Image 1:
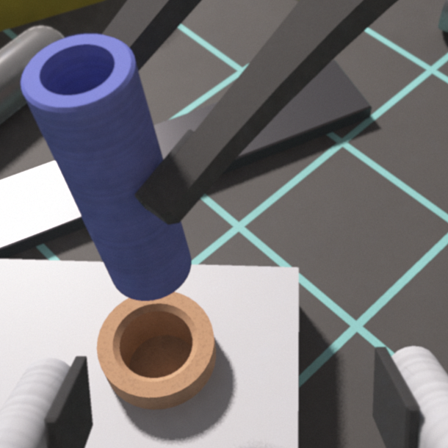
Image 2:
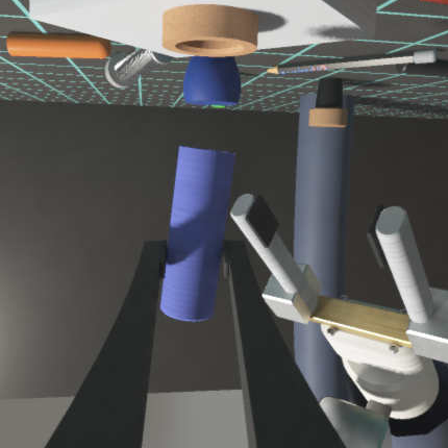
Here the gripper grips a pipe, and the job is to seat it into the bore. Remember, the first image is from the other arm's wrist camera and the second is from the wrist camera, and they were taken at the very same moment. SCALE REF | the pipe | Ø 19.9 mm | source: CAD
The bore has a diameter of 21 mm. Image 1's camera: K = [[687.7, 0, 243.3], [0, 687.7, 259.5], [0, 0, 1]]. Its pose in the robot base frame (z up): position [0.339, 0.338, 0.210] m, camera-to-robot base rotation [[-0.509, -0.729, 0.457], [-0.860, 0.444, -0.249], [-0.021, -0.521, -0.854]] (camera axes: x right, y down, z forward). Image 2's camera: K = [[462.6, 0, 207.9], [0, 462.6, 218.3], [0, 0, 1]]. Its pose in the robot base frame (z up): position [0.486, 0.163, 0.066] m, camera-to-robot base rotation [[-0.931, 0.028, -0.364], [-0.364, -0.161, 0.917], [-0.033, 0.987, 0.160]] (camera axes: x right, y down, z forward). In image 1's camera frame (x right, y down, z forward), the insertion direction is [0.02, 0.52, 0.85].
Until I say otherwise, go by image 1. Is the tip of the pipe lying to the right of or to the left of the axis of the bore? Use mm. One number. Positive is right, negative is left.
4.3
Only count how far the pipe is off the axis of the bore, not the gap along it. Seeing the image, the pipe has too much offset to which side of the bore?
The right
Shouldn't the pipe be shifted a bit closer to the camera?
Yes
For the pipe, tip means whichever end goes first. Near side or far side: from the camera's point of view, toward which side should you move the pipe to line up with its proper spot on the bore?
Near side
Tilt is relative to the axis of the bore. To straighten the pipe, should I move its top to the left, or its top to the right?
Top to the right
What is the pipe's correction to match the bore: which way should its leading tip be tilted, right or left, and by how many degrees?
Left, 3 degrees
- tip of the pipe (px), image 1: (151, 266)
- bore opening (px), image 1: (155, 341)
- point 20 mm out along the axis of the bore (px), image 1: (145, 308)
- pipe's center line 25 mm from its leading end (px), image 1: (126, 200)
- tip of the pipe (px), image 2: (207, 149)
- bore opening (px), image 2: (209, 47)
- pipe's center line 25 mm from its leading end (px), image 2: (198, 219)
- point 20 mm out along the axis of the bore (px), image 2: (207, 106)
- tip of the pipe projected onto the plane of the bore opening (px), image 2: (210, 44)
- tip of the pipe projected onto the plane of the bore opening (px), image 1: (167, 329)
